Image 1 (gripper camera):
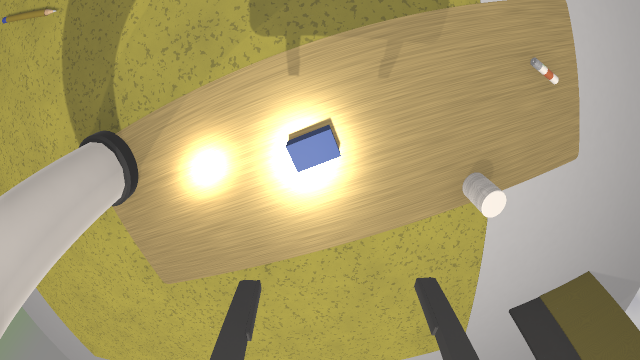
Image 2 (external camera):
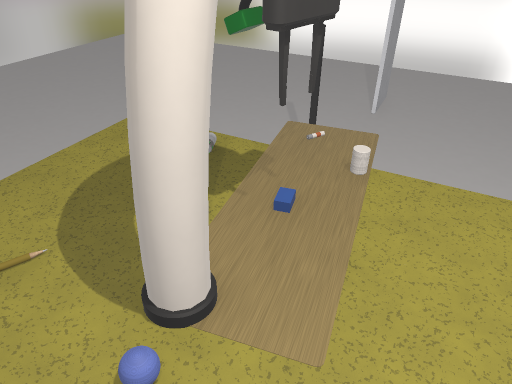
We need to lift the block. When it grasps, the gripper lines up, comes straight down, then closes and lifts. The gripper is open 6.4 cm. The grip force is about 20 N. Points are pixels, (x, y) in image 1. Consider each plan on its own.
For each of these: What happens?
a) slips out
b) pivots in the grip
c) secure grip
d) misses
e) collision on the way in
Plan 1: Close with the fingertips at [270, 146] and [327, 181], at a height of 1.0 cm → a
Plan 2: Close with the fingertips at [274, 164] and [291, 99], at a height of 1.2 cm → d
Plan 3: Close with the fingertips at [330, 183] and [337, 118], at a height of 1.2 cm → a
